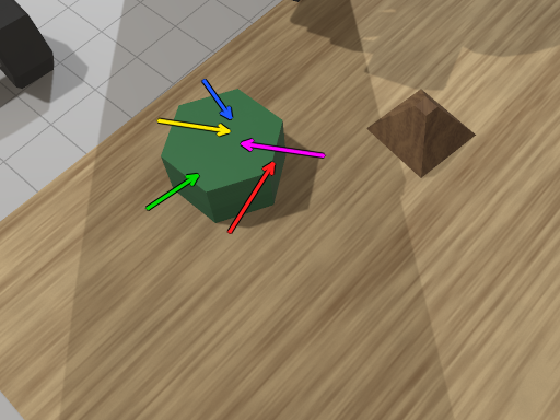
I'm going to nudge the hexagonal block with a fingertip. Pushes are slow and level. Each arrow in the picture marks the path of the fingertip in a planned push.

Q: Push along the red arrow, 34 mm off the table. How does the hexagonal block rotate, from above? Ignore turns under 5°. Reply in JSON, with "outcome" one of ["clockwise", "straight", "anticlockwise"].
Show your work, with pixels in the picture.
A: The push goes from (229, 231) to (272, 163).
In the picture, it goes mostly up.
The center of mass is at (226, 155). Projected to the push's height, it's at (224, 145).
The push's line passes right of the center of mass.
Pushing up, right of the center of mass, turns it counterclockwise.
Answer: {"outcome": "anticlockwise"}
